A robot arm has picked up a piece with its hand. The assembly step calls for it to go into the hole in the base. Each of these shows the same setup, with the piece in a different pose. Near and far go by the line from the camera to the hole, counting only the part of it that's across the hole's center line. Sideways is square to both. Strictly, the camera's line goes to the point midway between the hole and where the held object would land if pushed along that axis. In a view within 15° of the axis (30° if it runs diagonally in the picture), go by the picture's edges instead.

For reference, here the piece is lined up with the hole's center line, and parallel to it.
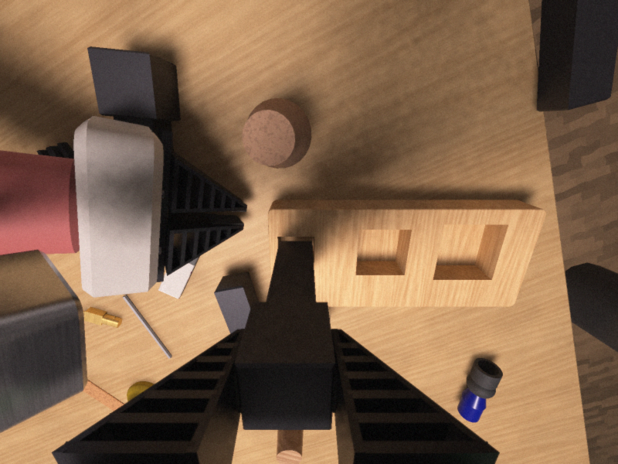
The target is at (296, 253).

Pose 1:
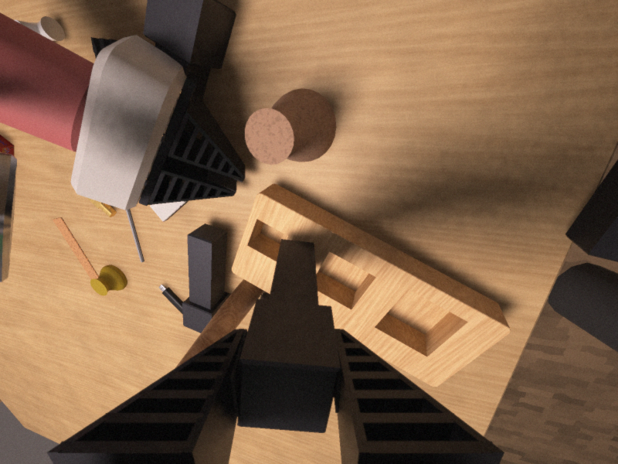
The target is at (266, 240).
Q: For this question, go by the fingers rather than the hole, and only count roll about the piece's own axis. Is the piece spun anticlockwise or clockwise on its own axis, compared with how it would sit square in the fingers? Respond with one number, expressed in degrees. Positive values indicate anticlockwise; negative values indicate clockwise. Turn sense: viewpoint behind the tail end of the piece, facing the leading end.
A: -7
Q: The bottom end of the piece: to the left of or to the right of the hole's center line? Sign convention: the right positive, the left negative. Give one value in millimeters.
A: 23
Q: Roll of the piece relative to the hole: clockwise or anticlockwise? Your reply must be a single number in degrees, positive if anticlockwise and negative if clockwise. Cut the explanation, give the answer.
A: 17
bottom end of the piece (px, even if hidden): (295, 254)

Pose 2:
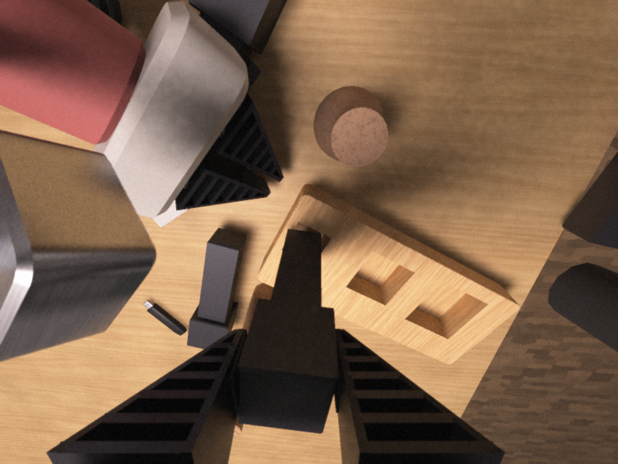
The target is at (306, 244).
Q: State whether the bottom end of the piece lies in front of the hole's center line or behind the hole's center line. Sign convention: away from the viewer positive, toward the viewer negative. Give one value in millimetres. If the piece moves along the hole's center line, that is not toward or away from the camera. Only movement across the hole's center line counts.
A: -1
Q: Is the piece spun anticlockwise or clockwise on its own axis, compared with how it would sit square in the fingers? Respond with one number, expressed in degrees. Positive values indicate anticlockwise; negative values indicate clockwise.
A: -7
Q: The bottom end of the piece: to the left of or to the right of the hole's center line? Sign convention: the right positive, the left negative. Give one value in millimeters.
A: -2
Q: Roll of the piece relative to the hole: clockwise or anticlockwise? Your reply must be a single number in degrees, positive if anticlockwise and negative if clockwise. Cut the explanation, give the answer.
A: 21
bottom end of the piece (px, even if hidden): (302, 244)

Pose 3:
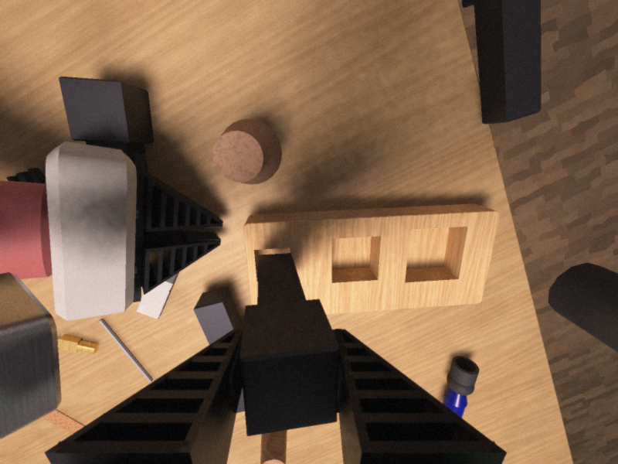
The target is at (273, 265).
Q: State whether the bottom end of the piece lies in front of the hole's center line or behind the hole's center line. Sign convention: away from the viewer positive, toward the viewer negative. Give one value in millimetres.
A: -1
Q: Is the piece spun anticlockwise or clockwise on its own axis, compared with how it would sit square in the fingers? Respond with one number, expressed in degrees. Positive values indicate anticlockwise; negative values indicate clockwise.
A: 1
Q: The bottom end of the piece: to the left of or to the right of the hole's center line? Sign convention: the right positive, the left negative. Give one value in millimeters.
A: 2
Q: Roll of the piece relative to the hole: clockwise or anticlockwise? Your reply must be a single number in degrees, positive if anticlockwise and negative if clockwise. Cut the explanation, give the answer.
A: -2
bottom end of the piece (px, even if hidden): (275, 268)
